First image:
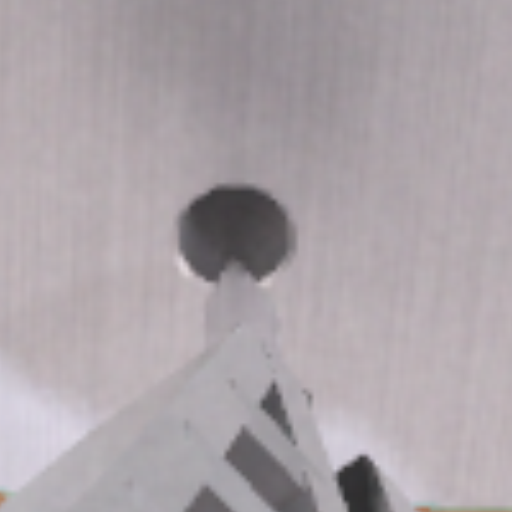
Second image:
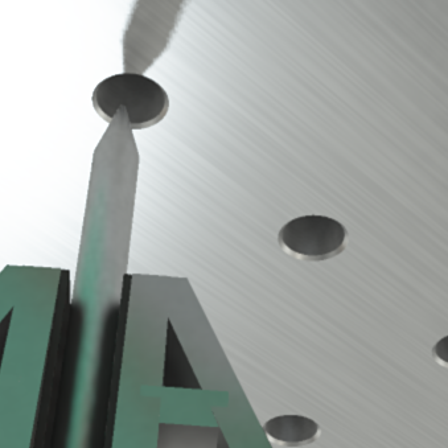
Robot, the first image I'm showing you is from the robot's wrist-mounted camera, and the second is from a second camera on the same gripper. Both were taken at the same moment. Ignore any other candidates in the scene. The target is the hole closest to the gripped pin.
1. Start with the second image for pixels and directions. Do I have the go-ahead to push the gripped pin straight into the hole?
Yes. It's lined up and straight, so guide it straight in.

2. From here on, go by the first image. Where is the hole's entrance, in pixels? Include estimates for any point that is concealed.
x=234, y=239

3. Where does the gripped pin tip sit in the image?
x=234, y=264

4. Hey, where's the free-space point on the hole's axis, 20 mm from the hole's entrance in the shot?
x=252, y=421

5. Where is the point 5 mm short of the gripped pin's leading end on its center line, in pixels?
x=238, y=305

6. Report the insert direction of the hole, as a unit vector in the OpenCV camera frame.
[-0.01, -0.43, 0.90]

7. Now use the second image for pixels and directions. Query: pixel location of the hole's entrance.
x=130, y=101

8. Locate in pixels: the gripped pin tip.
x=122, y=107

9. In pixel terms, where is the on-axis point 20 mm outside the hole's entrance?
x=109, y=272

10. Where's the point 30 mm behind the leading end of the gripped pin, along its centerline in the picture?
x=86, y=385

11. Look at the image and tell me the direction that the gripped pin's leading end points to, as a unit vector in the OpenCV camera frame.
[0.06, -0.74, 0.67]

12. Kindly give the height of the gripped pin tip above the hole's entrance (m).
0.0014 m

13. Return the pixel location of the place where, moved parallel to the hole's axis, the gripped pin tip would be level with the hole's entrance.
x=123, y=96

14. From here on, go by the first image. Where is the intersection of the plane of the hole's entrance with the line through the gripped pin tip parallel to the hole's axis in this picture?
x=233, y=253

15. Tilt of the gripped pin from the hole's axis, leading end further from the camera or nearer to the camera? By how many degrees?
0.0 degrees
